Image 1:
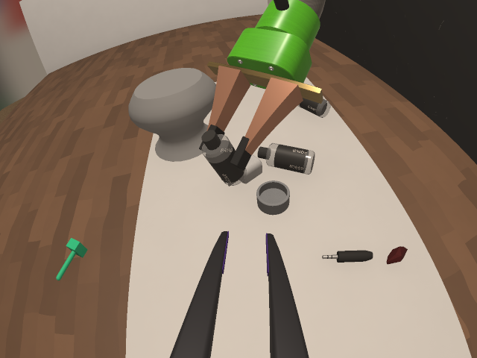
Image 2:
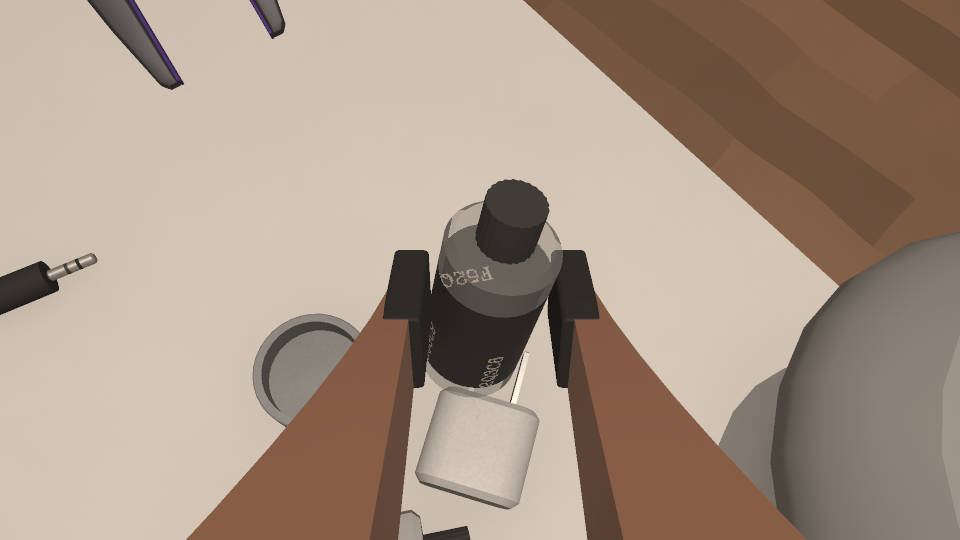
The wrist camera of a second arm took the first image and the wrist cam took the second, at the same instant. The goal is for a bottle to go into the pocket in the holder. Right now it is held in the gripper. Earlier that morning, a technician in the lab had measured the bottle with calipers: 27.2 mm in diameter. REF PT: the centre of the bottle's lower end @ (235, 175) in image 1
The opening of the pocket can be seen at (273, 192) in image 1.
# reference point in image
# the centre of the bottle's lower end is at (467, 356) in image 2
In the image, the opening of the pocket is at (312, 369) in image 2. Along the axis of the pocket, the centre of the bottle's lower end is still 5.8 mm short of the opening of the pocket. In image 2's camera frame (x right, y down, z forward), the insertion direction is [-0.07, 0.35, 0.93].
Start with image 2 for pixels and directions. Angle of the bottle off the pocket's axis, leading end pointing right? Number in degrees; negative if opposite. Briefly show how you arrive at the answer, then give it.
Leading end at (467, 356)
50 mm back along its center line: (503, 245)
If it were straight, that would be at (479, 300)
The difference has a component of 24.9 px right
At about 4.59 px/mm, that's 24.9 / 4.59 = 5.4 mm
Its rear end leans asin(5.4 / 50) = 6° that way, so its leading end points left
So: -6

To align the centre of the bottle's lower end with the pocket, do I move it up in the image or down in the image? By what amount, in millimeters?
3.1 mm down

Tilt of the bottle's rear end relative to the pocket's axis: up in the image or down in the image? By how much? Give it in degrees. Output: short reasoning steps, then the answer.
Leading end at (467, 356)
50 mm back along its center line: (503, 245)
If it were straight, that would be at (479, 300)
The difference has a component of 58.7 px up in the image
At about 4.3 px/mm, that's 58.7 / 4.3 = 13.7 mm
Its rear end leans asin(13.7 / 50) = 16° that way, so its leading end points down in the image
So: 16° up
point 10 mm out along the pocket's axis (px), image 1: (273, 185)
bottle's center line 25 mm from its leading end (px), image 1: (225, 161)
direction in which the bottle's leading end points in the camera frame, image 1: [0.36, 0.52, 0.77]
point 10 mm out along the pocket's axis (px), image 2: (306, 361)
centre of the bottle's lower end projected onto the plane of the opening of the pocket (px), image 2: (466, 361)
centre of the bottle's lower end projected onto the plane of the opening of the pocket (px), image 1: (235, 179)
